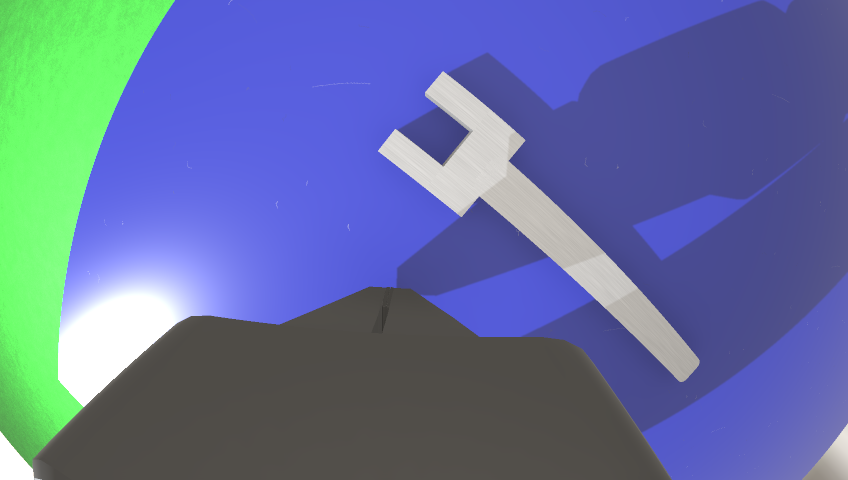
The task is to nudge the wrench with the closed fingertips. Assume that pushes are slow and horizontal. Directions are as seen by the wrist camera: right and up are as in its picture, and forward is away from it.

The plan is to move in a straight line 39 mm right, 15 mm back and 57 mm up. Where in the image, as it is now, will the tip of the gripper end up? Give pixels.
[493, 152]

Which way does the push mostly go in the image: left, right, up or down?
up

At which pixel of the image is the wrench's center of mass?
[582, 259]

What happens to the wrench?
It slides, and turns clockwise by about 15° (seen from above).

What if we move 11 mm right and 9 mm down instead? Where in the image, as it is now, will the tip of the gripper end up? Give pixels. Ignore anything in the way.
[417, 321]

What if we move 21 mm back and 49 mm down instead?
[387, 431]

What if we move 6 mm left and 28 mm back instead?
[364, 313]

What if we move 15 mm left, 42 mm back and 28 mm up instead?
[324, 227]

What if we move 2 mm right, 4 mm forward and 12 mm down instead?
[395, 326]
